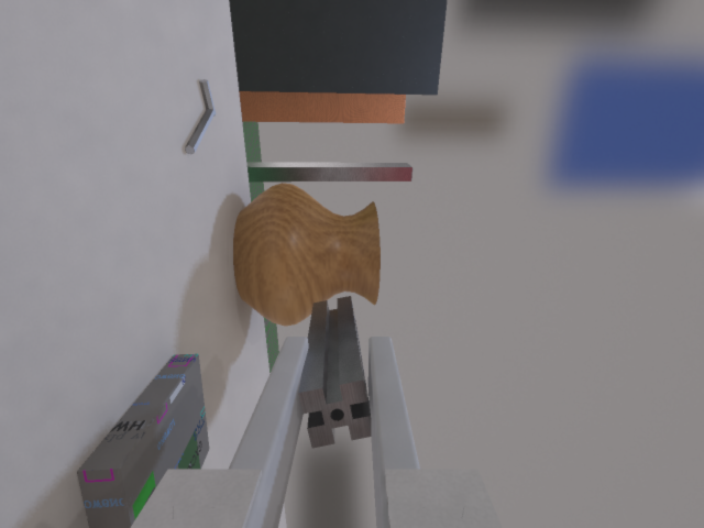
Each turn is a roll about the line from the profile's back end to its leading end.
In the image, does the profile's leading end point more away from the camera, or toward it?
Away

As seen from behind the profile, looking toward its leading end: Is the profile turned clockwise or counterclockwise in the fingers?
Counterclockwise

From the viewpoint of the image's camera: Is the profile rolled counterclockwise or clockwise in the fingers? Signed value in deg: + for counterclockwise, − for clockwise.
10
